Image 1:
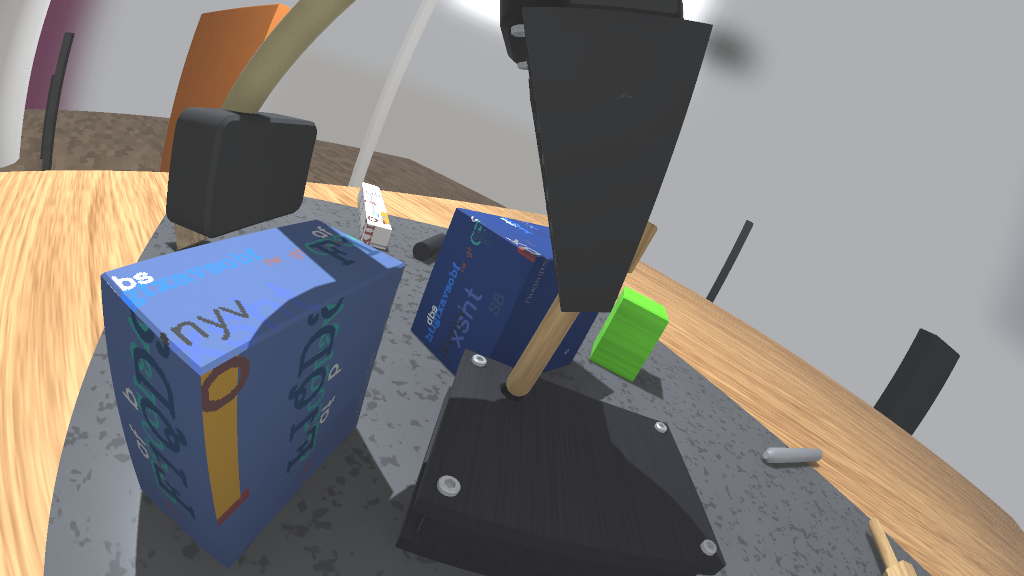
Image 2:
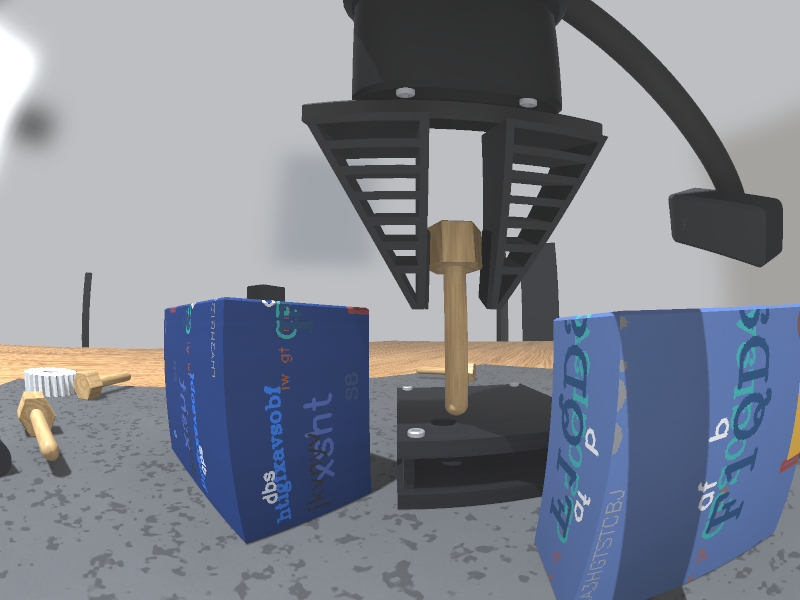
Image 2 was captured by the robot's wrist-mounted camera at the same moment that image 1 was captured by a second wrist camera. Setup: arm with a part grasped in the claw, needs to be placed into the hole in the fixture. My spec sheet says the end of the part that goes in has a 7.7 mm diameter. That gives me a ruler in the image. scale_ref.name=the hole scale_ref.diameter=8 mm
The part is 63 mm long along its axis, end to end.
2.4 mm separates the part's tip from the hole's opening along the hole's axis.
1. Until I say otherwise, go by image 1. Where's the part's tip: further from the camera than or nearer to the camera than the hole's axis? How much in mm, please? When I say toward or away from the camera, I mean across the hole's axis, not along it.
Nearer, 4 mm
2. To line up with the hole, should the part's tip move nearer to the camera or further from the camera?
Further
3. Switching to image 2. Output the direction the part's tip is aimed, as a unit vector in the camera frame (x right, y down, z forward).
[0.00, 0.99, -0.16]
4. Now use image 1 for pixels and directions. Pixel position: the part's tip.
(513, 392)
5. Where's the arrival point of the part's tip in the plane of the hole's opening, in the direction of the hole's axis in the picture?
(510, 398)
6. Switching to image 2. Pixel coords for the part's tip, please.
(456, 415)
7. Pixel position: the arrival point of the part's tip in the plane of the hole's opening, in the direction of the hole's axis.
(456, 422)
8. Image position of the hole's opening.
(443, 422)
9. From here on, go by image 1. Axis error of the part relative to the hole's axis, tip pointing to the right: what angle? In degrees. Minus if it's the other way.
-4
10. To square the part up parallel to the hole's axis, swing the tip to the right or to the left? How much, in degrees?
Right, 4°
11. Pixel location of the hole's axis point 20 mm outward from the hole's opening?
(539, 340)
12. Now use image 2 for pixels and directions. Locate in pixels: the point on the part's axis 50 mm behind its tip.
(454, 265)
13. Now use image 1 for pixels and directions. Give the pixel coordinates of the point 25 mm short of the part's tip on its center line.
(554, 326)
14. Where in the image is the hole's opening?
(512, 391)
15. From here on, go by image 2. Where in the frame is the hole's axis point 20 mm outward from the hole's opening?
(443, 362)
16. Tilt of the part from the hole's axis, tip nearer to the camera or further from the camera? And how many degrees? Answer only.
Nearer, 4°
